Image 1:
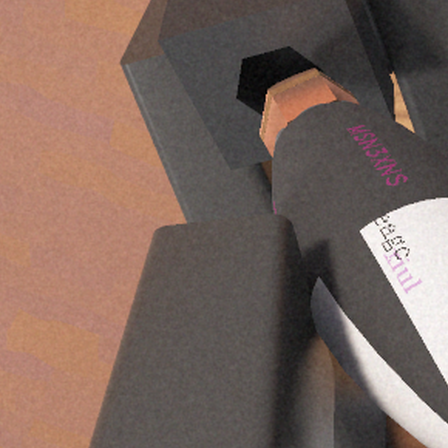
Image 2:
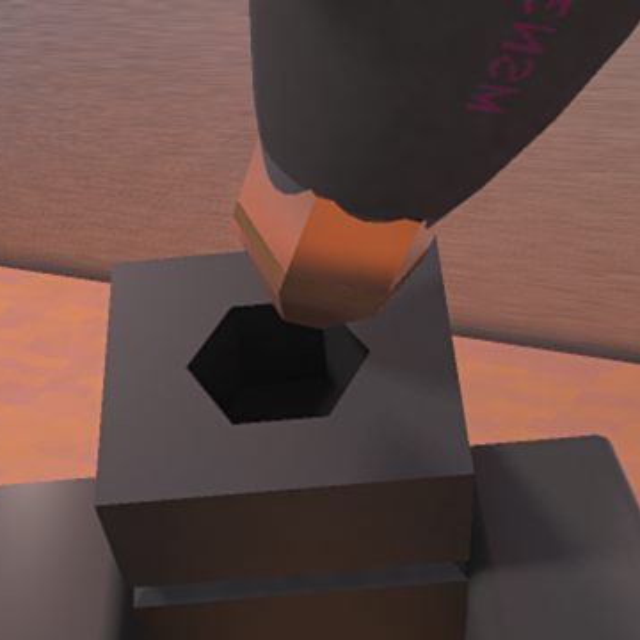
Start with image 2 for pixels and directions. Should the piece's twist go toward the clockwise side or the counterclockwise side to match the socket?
counterclockwise
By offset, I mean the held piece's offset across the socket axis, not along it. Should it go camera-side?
Yes.
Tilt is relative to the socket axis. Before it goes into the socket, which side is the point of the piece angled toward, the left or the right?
It's angled toward the left.
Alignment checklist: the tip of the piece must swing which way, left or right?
right
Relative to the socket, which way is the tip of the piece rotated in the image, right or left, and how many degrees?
Left, 21 degrees
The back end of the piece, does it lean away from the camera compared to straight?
No
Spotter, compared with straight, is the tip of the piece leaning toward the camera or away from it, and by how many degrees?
Away from the camera, 3°
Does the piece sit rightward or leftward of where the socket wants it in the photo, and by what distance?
Rightward, 1.6 mm
